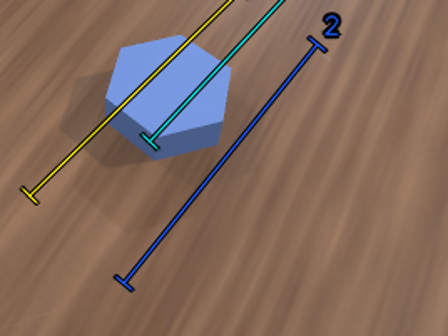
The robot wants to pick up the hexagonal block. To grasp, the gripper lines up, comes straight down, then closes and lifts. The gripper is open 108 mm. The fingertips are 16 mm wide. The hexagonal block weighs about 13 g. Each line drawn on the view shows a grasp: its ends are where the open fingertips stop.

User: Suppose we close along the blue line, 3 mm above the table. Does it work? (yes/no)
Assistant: no
